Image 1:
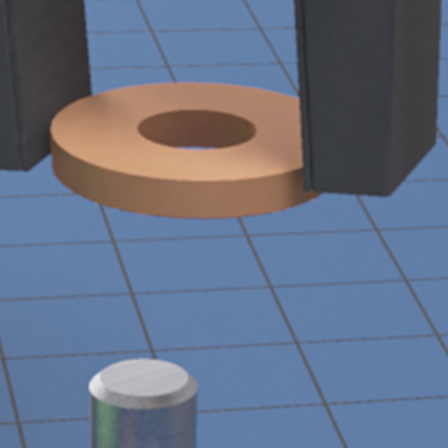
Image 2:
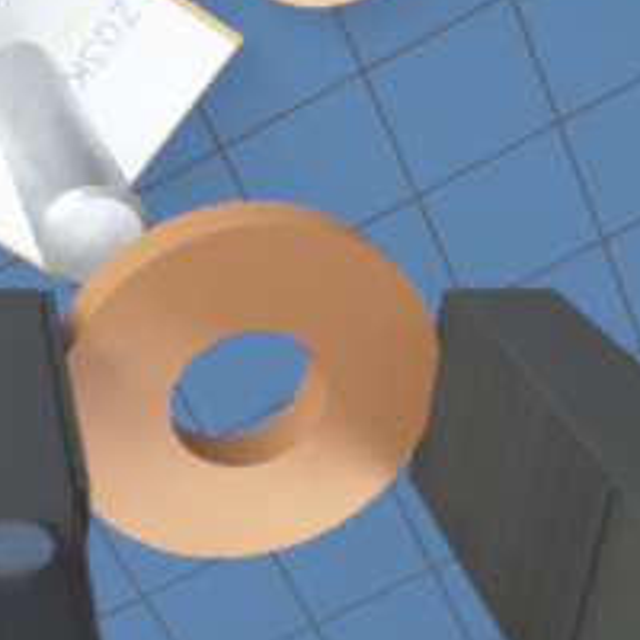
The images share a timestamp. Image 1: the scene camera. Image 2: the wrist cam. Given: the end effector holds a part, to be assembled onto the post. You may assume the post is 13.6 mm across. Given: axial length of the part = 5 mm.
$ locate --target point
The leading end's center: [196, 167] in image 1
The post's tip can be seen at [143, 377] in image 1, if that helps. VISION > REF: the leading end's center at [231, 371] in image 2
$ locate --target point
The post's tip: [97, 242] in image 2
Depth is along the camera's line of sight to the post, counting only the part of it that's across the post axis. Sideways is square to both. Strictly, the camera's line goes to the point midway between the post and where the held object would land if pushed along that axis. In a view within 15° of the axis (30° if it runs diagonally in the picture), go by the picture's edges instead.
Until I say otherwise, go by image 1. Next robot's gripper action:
Shift the part 6 mm left and 2 mm to the far side. Then slide it straight on.
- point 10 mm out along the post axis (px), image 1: [144, 305]
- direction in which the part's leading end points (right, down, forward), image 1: [-0.07, 0.92, 0.39]
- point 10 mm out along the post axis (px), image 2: [116, 282]
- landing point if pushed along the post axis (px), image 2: [153, 237]
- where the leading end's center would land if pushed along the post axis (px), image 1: [193, 384]
